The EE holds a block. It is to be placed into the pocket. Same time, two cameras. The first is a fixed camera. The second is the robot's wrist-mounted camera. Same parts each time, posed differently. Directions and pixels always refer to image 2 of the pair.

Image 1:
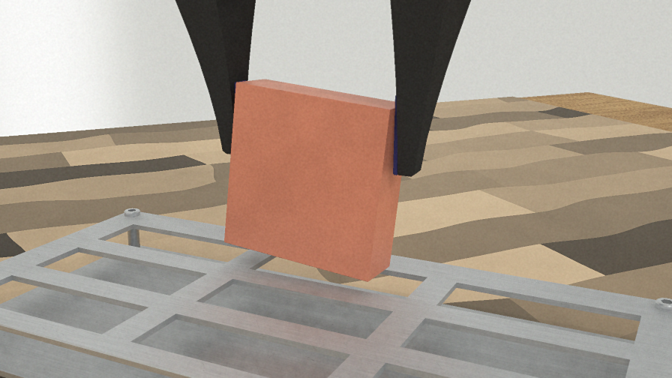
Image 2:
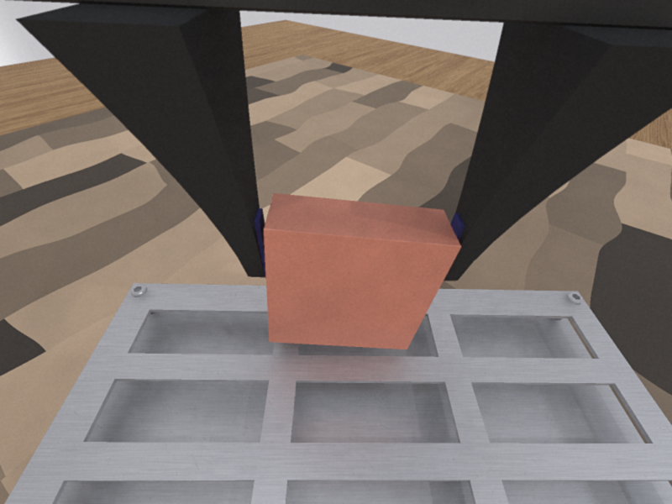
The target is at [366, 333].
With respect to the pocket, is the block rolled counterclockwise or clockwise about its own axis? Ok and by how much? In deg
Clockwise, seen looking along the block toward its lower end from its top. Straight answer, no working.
0°
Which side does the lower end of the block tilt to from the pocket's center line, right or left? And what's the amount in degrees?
4° left
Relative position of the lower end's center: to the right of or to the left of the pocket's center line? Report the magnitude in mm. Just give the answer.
12.7 mm left
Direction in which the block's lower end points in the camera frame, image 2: [-0.12, 0.74, 0.67]

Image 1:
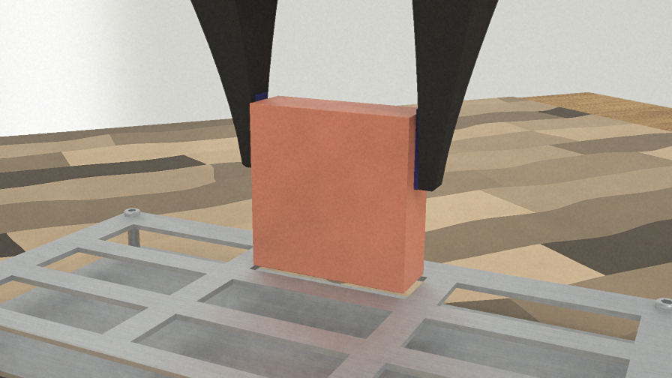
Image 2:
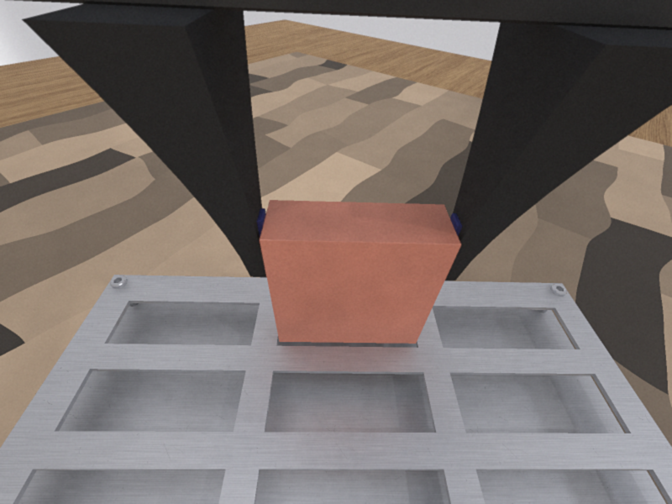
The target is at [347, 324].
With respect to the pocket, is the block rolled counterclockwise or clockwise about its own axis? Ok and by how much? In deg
0°
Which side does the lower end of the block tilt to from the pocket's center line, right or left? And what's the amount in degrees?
0°
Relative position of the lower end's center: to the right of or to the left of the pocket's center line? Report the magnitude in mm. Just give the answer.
0.0 mm
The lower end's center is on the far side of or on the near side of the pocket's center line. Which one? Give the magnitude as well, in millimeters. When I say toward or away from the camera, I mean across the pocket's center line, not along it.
0.0 mm
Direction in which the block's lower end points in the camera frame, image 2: [-0.04, 0.70, 0.71]

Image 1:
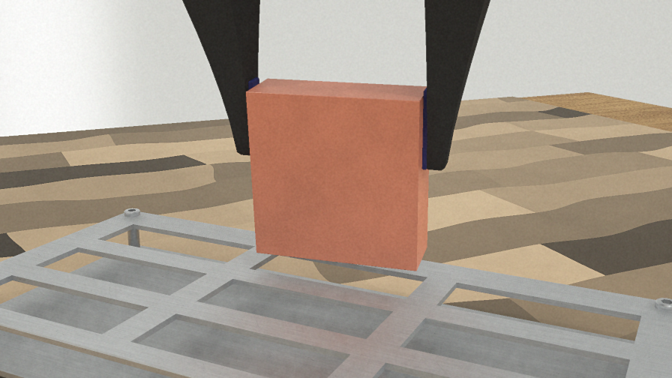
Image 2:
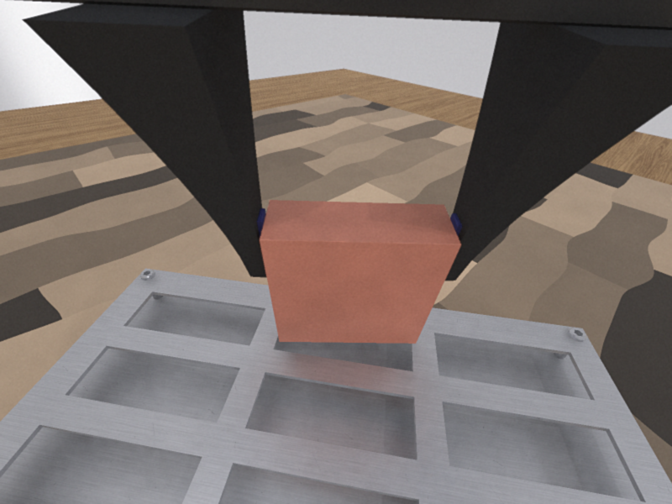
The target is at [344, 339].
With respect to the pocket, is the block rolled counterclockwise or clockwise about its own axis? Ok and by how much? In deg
9° counterclockwise
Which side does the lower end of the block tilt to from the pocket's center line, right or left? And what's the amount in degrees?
1° left
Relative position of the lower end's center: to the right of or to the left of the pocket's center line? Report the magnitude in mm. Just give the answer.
0.4 mm right
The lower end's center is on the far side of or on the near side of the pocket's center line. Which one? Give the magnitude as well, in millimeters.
3.2 mm to the far side
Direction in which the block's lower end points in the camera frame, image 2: [-0.04, 0.70, 0.71]

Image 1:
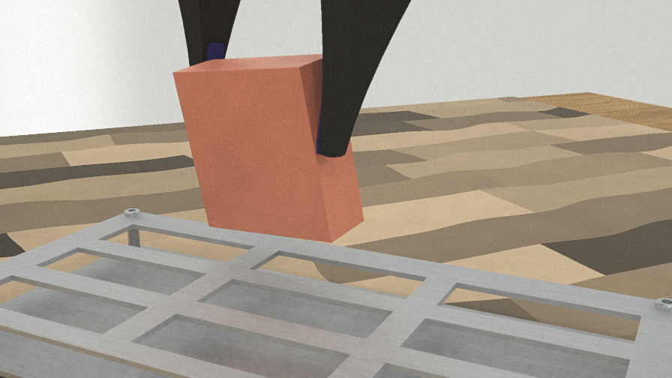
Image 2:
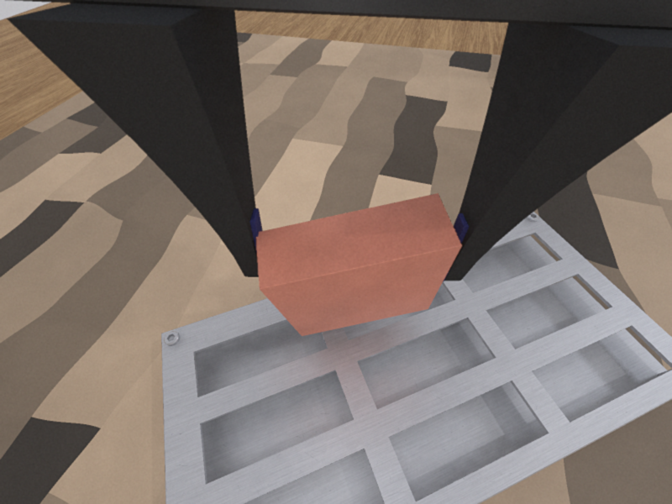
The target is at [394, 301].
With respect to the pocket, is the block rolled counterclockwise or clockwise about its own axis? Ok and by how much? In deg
11° clockwise
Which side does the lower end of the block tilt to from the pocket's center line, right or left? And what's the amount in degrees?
2° right
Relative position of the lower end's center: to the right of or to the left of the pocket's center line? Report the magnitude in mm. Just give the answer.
16.0 mm left
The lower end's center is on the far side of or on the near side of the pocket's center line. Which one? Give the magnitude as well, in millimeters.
13.0 mm to the near side
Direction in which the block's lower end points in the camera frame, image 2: [0.10, 0.47, 0.88]
